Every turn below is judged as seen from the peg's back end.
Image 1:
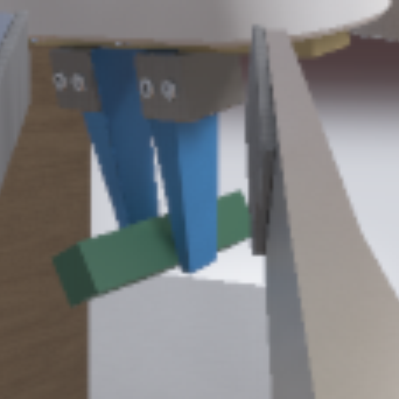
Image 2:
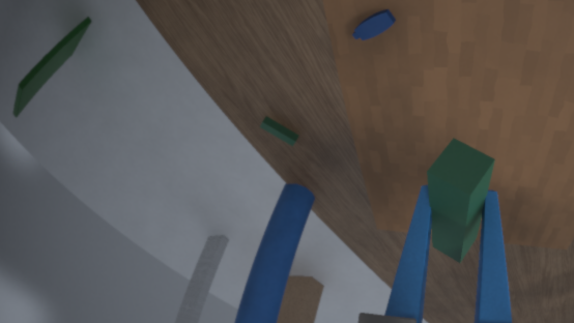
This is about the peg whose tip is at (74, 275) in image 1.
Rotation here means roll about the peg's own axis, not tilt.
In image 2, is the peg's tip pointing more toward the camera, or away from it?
Away
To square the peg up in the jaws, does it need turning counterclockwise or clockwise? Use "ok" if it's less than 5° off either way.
Counterclockwise
